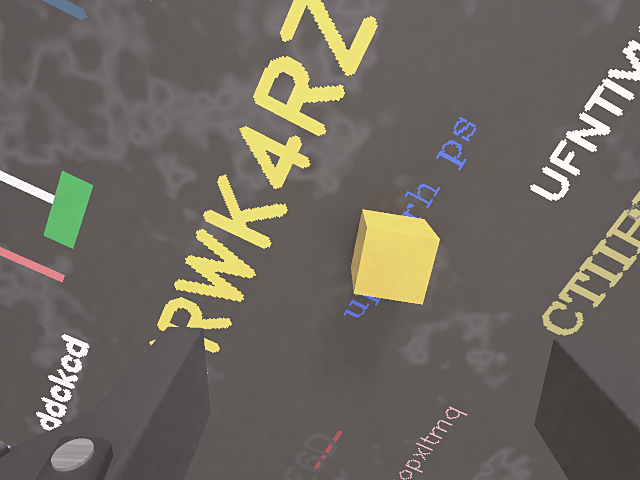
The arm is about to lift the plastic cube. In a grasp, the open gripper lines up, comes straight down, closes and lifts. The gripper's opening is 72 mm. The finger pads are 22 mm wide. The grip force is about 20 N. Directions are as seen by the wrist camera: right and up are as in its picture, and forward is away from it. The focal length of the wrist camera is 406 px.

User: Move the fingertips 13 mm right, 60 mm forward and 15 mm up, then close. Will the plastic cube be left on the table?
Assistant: No

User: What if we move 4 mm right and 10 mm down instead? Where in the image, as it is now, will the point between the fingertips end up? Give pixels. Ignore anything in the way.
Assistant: (390, 424)

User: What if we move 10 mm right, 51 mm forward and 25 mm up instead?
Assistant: (384, 254)
